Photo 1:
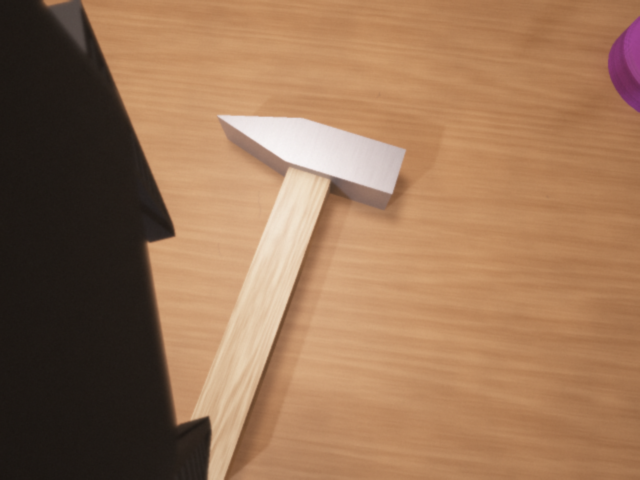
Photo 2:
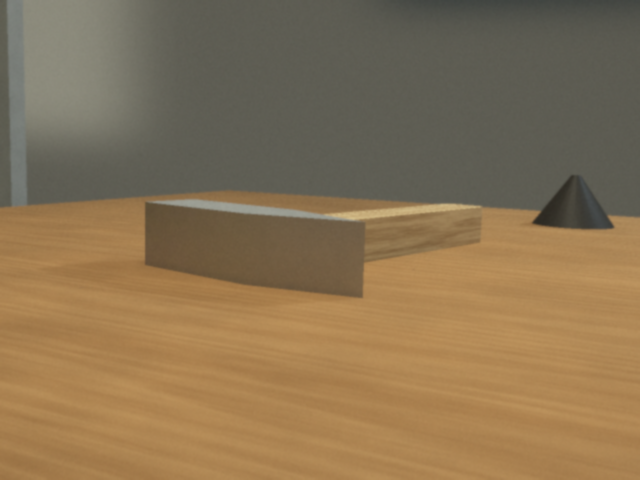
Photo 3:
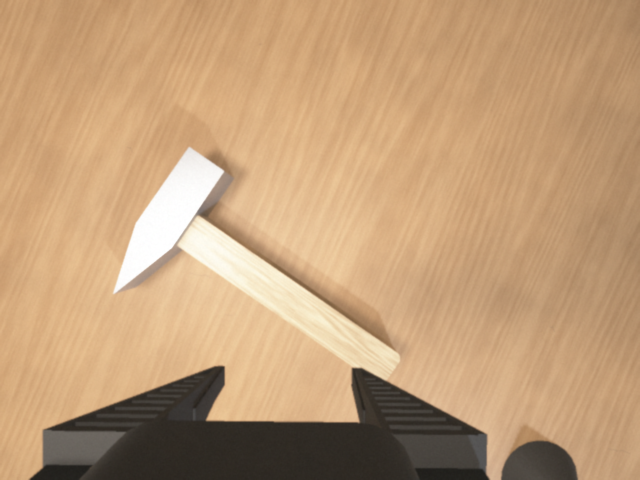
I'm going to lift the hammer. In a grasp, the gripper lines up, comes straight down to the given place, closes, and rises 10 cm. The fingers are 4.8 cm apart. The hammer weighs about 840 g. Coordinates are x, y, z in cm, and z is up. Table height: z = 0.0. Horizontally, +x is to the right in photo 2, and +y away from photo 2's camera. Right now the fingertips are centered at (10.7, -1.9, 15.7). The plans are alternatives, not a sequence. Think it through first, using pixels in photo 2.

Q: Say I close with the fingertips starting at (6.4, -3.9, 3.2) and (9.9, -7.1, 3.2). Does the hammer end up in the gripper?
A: Open fingertips: (314, 198) and (381, 204)
Their height above the table: 3.2 cm
Way in: clear.
Between the pads: nothing. They close 0.8 cm short of it.
Answer: No.

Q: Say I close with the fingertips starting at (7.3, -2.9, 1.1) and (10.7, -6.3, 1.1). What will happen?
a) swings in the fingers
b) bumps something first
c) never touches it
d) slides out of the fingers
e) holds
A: Open fingertips: (329, 233) and (394, 242)
Their height above the table: 1.1 cm
Way in: clear.
The fingers overlap it by 1.3 cm from their tips.
Width at the pads: 2.8 cm
Once gripped, the pads press on it head-on.
Weight: about 840 g
Center of mass: (254, 240), 8.0 cm horizontally from the middle of where it's gripped
That's more twist than the pads can resist.
Answer: a
